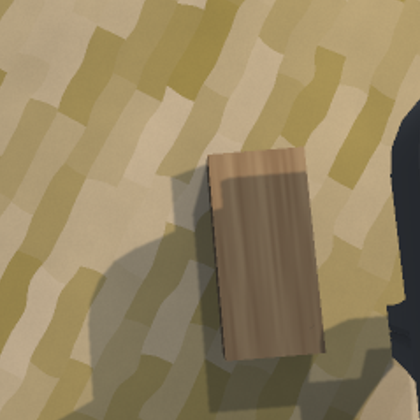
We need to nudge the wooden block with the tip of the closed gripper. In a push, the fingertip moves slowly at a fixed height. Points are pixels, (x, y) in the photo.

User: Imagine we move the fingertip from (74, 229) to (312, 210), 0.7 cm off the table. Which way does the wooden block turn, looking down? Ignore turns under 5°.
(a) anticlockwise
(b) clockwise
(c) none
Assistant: b
